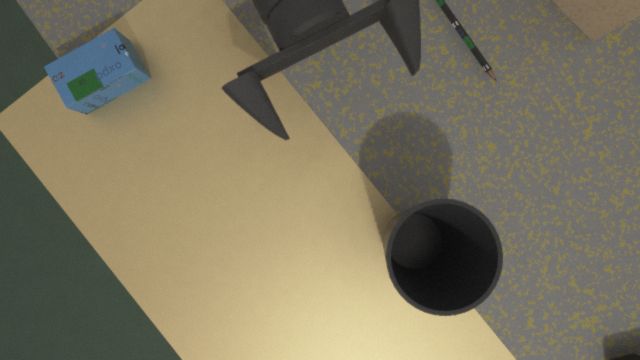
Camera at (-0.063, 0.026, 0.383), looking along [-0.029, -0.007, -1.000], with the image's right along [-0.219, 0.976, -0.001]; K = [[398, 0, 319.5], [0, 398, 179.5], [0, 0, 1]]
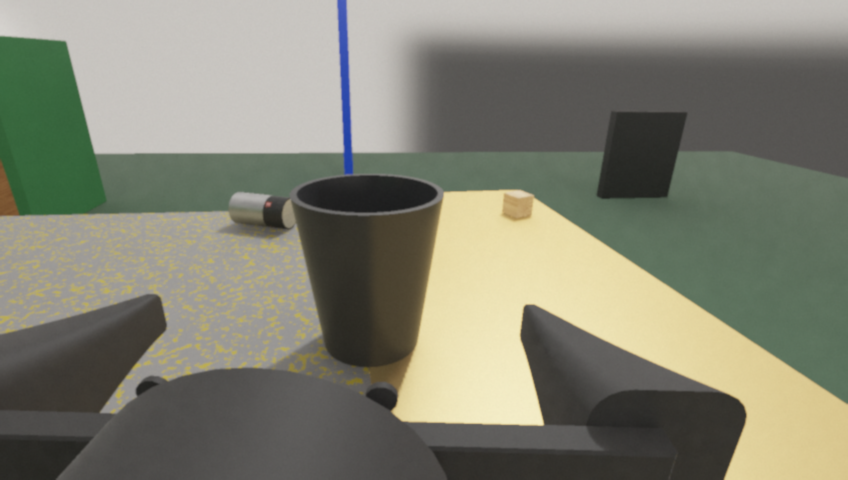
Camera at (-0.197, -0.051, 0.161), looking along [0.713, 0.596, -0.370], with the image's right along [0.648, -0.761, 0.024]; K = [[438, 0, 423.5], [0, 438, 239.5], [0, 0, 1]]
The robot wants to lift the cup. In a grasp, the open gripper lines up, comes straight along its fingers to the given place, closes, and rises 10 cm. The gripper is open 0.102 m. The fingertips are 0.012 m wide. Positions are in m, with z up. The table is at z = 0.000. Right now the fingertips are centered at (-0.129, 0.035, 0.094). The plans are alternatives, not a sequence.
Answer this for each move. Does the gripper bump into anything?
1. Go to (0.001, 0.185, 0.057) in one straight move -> Yes.
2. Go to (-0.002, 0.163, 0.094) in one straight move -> Yes.
